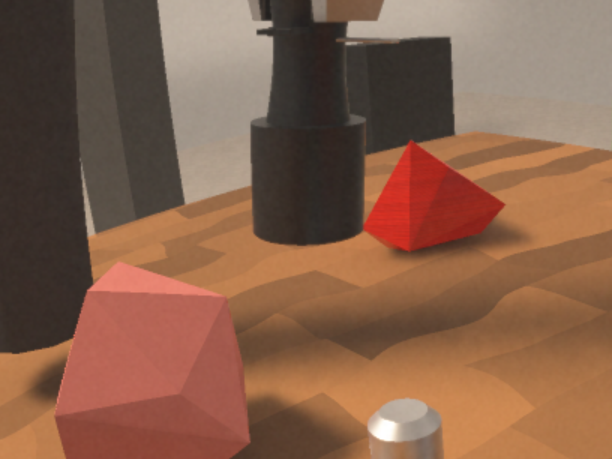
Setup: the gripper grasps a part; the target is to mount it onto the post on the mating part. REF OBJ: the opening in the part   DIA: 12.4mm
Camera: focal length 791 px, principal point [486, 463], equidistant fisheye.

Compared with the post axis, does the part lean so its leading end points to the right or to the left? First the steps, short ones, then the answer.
Leading end at [308, 229]
30 mm back along its center line: [309, 54]
If it were straight, that would be at [290, 55]
The difference has a component of 19.1 px to the right
At about 6.28 px/mm, that's 19.1 / 6.28 = 3.0 mm
Its tail end leans asin(3.0 / 30) = 6° that way, so its leading end points to the left
Answer: Left

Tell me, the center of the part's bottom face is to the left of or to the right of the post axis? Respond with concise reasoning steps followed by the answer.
Leading end at [308, 229], post at [403, 410]
Gap along the axis ≈ 22.3 mm
Pushed straight on, it lands at [323, 347]
Its miss has a component of 71.1 px to the left
Scale that way ≈ 5.98 px/mm
Offset = 71.1 / 5.98 = 11.9 mm
Answer: Left

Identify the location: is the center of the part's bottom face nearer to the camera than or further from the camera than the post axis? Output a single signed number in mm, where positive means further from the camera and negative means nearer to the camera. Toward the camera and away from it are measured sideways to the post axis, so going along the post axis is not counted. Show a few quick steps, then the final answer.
Leading end at [308, 229], post at [403, 410]
Gap along the axis ≈ 22.3 mm
Pushed straight on, it lands at [323, 347]
Its miss has a component of 72.0 px further from the camera
Scale that way ≈ 2.67 px/mm
Offset = 72.0 / 2.67 = 27.0 mm
Answer: +27.0
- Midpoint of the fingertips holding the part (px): [311, 20]
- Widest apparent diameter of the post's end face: 49 px
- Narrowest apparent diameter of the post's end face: 24 px
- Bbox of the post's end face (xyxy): [379, 398, 427, 422]
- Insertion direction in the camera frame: [0.03, 0.83, 0.55]
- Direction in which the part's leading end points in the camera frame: [-0.07, 0.84, 0.54]
